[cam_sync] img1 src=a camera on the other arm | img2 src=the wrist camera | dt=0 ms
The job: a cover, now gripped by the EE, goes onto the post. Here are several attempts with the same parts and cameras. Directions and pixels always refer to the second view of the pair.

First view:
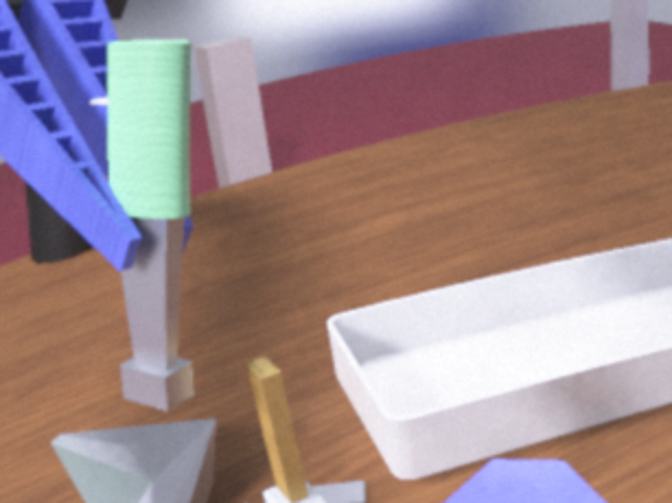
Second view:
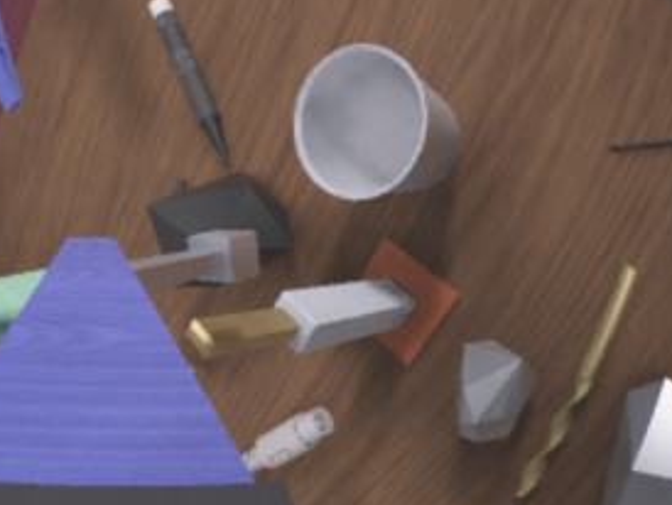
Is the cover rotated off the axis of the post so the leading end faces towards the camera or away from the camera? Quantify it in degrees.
8° towards
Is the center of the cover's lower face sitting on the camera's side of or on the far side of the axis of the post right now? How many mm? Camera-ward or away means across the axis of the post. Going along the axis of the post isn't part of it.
21.6 mm to the camera's side
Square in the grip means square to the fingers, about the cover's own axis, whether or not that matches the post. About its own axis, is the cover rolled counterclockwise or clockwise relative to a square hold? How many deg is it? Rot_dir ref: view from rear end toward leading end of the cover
18° counterclockwise
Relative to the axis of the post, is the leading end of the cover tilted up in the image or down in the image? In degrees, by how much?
9° up

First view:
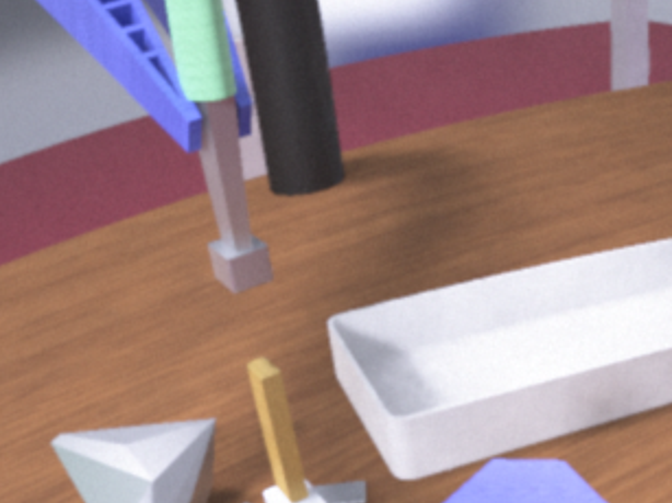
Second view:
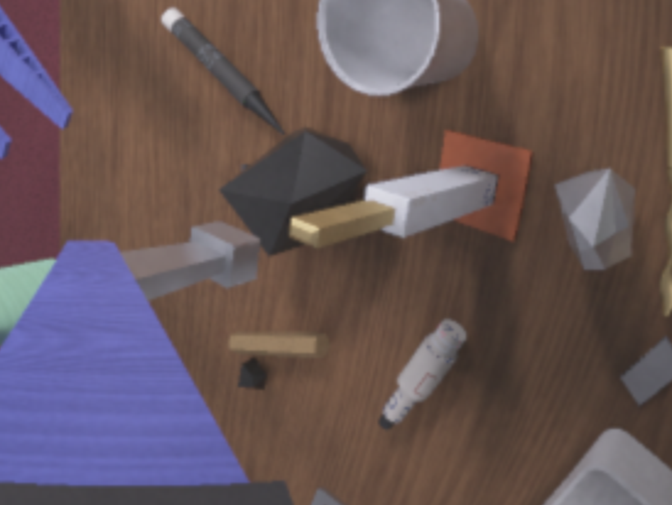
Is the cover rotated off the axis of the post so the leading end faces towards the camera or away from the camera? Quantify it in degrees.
0°
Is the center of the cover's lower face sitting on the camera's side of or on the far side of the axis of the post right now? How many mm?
0.0 mm
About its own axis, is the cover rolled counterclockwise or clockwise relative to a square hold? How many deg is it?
0°
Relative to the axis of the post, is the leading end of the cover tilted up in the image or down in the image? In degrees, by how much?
0°
